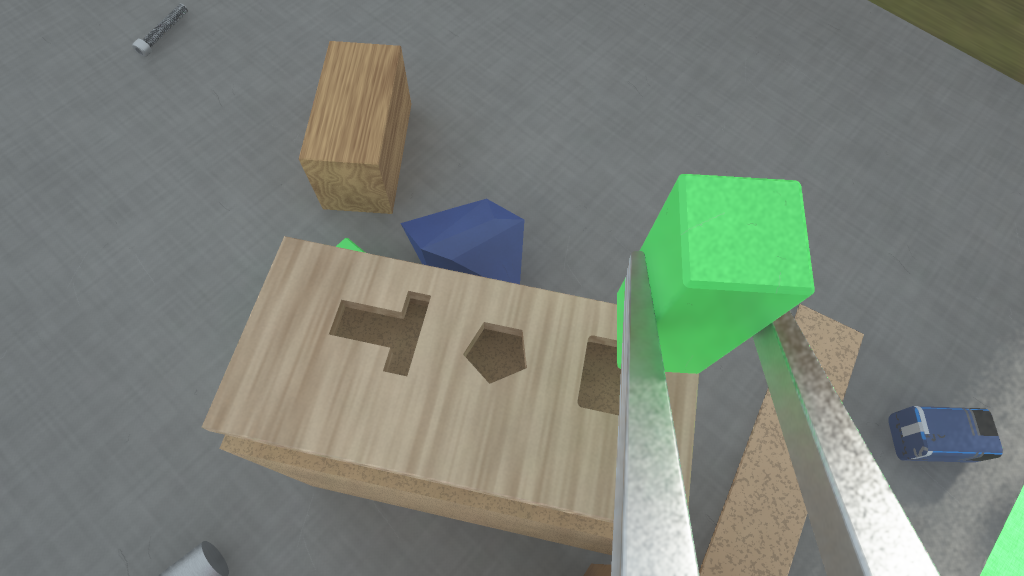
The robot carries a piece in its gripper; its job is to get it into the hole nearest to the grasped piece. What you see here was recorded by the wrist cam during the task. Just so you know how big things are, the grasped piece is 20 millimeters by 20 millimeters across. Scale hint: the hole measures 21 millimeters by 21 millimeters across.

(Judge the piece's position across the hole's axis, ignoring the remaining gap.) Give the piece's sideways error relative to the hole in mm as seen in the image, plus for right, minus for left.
+5.3 mm
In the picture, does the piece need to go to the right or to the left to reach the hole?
It needs to go to the left.
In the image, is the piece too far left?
No
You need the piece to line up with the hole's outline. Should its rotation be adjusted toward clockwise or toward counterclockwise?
It should be adjusted toward clockwise.
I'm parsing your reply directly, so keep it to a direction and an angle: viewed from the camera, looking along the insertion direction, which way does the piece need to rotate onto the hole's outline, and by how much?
clockwise 8.6°
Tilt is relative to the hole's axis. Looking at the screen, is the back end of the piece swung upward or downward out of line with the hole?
downward
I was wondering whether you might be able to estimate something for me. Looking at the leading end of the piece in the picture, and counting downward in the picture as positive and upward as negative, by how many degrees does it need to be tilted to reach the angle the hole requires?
+4.1°
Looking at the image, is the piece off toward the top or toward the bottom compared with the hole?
It's off toward the top of the image.
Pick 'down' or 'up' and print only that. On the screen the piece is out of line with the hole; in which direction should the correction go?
down
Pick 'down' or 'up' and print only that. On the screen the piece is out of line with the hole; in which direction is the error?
up
